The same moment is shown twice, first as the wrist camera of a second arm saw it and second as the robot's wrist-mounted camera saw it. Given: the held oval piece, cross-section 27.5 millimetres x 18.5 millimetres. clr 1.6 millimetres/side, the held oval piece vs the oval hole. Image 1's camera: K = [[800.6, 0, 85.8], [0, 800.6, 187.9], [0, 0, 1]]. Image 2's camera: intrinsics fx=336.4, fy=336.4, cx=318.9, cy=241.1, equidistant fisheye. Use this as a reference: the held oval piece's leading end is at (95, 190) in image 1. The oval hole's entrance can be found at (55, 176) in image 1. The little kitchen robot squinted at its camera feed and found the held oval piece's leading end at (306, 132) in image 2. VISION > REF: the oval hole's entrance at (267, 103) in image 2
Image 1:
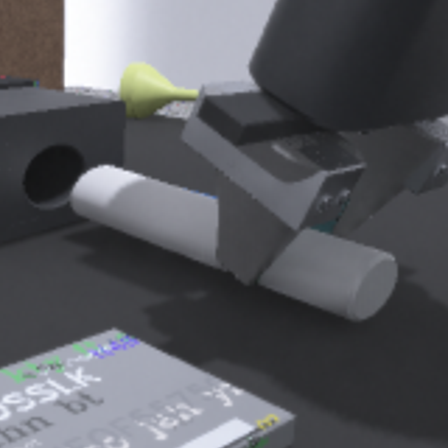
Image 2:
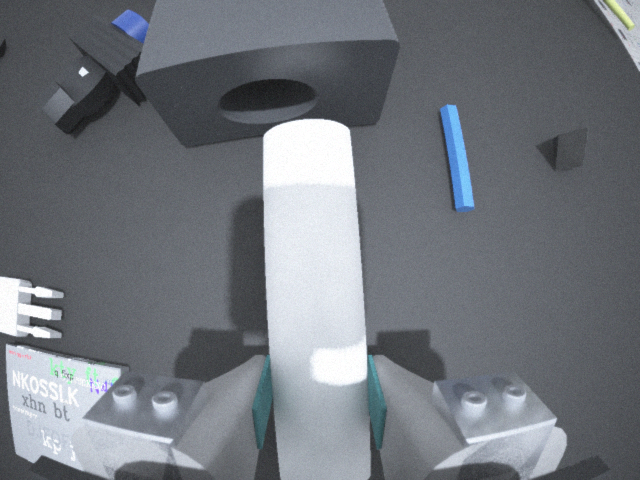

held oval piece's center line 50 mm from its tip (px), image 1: (205, 228)
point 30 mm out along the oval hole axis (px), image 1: (119, 192)
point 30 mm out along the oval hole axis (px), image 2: (273, 188)
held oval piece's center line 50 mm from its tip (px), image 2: (314, 292)
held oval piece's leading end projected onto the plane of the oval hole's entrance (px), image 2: (303, 108)
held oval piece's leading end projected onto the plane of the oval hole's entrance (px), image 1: (76, 185)

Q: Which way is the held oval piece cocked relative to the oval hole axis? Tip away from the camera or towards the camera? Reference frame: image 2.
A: towards

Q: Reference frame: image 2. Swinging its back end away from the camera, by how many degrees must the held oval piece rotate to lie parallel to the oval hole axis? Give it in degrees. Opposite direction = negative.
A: -3.2

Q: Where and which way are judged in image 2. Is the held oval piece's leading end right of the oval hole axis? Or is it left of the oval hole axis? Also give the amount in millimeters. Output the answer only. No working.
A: right, 11.4 mm

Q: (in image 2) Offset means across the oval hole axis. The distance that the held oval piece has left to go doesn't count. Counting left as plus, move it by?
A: 11.4 mm

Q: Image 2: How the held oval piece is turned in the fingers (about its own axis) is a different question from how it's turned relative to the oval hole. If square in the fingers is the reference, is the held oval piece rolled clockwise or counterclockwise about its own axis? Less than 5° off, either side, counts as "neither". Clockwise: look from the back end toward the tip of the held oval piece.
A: neither

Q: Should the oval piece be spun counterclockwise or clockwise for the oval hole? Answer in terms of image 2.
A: Clockwise

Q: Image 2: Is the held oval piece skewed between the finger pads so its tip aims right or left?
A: left

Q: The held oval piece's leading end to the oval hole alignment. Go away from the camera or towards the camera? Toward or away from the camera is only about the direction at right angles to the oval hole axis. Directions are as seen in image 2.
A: towards

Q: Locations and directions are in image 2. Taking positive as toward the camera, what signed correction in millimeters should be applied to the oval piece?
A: +4.9 mm

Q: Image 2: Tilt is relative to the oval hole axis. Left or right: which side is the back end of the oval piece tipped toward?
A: Left
